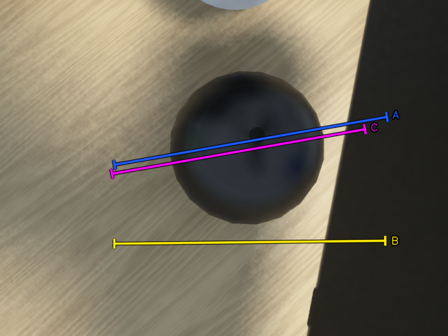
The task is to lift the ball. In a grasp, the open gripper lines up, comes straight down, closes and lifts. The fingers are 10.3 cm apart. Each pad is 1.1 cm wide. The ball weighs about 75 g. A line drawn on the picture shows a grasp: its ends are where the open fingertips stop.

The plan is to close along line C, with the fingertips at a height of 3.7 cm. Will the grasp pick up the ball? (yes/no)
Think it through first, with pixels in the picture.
Open fingertips: (111, 173) and (364, 129)
Way in: clear.
The fingers overlap it by 2.5 cm from their tips.
Width at the pads: 5.9 cm
Once gripped, the pads press on it about 10° from head-on.
Weight: about 75 g
Center of mass: (245, 147), 0.2 cm horizontally from the middle of where it's gripped
The pads can hold that.
Answer: yes
